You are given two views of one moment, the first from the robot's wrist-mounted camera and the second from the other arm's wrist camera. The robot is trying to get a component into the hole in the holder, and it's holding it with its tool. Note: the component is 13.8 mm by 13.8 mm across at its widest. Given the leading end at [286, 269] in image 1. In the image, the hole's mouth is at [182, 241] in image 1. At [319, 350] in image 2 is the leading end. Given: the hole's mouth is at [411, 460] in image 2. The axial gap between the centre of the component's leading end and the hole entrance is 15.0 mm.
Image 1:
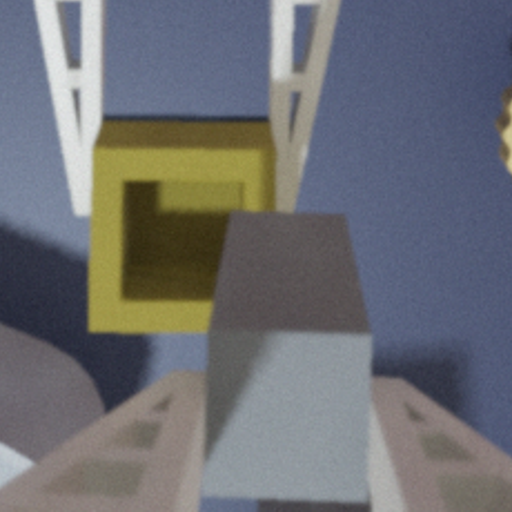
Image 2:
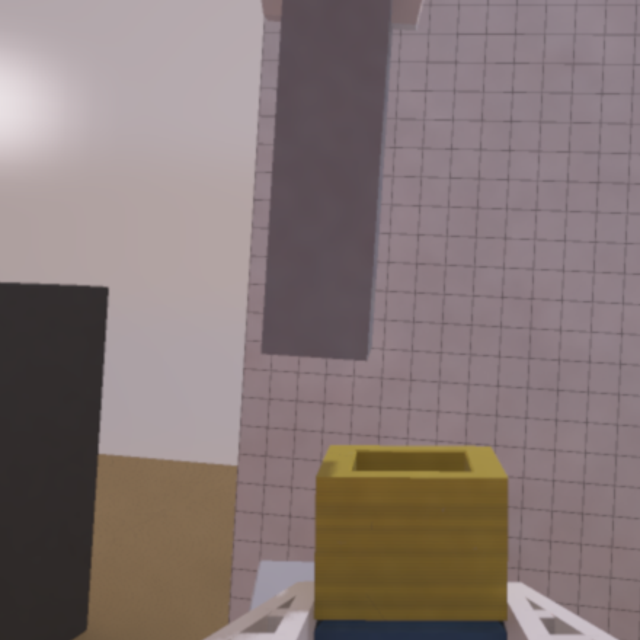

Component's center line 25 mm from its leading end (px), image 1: [286, 325]
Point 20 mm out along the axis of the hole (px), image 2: [412, 313]

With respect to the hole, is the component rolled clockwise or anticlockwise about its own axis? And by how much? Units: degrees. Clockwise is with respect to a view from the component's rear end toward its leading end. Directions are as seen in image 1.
1° clockwise
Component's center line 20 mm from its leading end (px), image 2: [328, 203]

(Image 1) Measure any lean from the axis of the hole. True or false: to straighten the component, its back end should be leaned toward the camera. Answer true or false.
false

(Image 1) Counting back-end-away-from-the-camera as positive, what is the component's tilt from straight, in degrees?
-5 degrees
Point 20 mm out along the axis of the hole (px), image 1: [180, 290]
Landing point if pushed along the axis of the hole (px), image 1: [280, 234]
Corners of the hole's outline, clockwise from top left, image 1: [123, 180], [244, 182], [241, 301], [121, 300]
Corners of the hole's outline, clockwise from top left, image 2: [356, 450], [464, 450], [472, 471], [350, 470]
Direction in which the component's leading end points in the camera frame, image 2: [-0.07, 1.00, 0.05]

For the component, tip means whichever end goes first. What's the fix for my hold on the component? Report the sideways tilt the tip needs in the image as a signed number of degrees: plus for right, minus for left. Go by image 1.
-3°
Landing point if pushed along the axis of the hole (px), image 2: [317, 460]
